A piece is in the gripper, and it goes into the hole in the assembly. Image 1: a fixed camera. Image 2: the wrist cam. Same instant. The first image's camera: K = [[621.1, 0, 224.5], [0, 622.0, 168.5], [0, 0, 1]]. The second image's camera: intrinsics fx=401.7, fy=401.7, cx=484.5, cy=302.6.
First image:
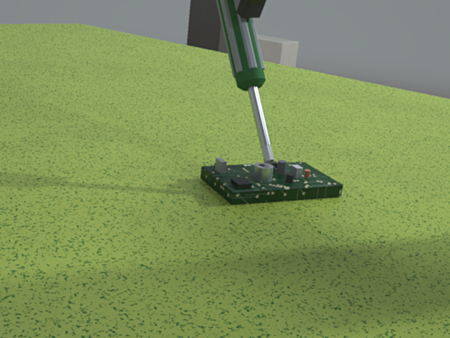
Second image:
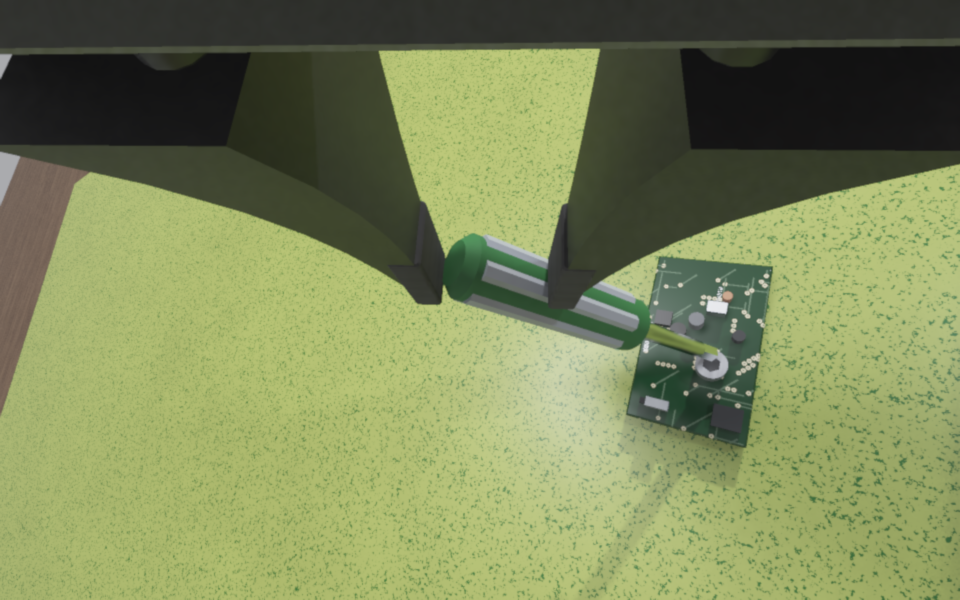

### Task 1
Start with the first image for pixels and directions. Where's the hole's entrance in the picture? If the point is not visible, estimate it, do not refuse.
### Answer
(264, 165)

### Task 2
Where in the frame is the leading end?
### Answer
(269, 161)

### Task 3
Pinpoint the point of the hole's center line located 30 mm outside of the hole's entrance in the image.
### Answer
(270, 119)

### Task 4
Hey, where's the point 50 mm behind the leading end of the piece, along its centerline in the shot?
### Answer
(252, 86)

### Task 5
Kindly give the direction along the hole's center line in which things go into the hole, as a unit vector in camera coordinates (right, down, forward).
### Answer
[-0.11, 0.95, 0.31]

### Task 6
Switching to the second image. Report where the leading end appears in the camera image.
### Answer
(711, 353)

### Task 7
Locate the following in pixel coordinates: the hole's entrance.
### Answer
(711, 363)

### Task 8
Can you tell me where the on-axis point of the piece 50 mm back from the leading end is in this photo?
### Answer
(631, 325)

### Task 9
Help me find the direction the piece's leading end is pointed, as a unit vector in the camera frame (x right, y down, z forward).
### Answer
[0.84, 0.26, 0.48]

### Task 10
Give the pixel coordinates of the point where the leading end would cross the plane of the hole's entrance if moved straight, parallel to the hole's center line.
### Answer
(711, 354)

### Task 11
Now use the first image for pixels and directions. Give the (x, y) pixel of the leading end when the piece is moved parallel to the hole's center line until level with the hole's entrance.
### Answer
(268, 164)

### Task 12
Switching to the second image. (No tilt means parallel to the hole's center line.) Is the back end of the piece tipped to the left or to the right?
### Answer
left

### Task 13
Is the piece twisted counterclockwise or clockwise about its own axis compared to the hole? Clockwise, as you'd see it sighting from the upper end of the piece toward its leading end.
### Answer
Counterclockwise

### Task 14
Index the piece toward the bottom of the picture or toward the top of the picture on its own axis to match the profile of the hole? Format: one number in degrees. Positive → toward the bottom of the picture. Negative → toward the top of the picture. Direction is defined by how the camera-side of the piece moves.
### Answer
14

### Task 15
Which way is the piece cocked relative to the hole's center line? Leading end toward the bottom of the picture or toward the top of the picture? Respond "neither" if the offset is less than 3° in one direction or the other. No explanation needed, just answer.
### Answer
Down

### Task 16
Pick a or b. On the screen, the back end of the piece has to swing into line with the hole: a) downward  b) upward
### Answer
a

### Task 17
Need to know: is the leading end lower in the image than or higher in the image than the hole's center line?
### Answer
Higher

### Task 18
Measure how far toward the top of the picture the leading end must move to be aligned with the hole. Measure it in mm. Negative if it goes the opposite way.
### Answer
-3.8

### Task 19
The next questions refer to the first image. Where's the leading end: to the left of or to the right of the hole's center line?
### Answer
Right

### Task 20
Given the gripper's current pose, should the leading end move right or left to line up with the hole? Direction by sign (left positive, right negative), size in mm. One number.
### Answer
2.9
